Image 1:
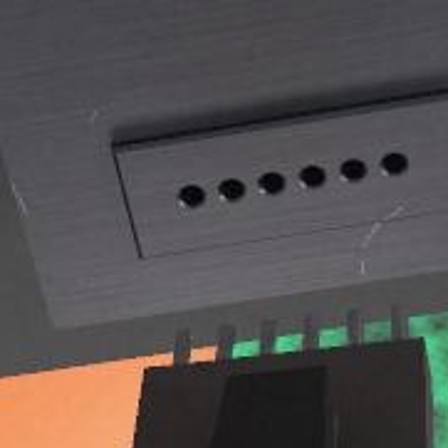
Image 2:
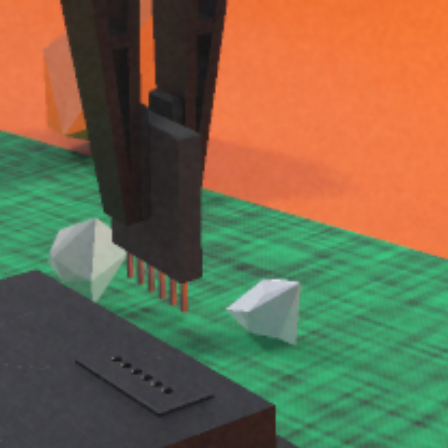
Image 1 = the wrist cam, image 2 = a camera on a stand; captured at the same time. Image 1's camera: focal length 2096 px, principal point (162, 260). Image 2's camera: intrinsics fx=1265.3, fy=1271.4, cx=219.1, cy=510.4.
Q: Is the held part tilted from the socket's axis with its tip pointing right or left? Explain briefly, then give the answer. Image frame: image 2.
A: Tip at (156, 293)
30 mm back along its center line: (152, 126)
If it were straight, that would be at (144, 123)
The difference has a component of 7.7 px right
At about 6.01 px/mm, that's 7.7 / 6.01 = 1.3 mm
Its rear end leans asin(1.3 / 30) = 2° that way, so its tip points left
=> Left
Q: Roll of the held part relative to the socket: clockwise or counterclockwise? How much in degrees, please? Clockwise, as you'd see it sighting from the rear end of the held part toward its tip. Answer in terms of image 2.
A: 0 degrees
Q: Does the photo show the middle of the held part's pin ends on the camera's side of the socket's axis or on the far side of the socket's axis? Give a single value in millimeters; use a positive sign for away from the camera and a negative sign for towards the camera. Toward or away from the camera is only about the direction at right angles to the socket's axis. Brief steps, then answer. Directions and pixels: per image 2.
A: Image 2: tip at (156, 293), socket at (142, 374)
Image 1: tip at (290, 323), socket at (292, 180)
Let g be the gap along the axis, d the offset away from image 2's camera, and s the offset to the right in image 2
s ≈ 3.8 mm
In image 2 it looks 14.1 mm out along the axis: 0.9 g + 0.43 d = 14.1
In image 1 it looks -0.6 mm across the axis (right is positive): 0.92 d - 0.4 s = -0.6
Solving: g = 15.2 mm, d = 1.0 mm
=> +1.0
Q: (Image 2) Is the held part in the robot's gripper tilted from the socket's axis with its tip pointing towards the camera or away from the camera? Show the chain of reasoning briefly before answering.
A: If it were straight, the held part would be seen about 68° from end-on
It's seen about 65° from end-on
Its rear end leans 68 - 65 = 3° towards the camera, so its tip points away from the camera
=> Away
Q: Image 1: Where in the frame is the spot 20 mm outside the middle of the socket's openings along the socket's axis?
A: (298, 320)
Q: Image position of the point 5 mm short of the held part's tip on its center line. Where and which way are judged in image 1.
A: (288, 362)
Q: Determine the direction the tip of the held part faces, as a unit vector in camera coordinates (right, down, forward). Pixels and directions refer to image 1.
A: [0.09, -0.59, 0.80]
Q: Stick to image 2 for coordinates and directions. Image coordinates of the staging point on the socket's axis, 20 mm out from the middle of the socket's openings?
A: (133, 271)
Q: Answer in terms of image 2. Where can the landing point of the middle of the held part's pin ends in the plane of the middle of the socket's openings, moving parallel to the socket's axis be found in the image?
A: (162, 370)
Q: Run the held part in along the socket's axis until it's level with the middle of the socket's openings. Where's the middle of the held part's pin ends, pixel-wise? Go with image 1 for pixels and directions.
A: (286, 218)
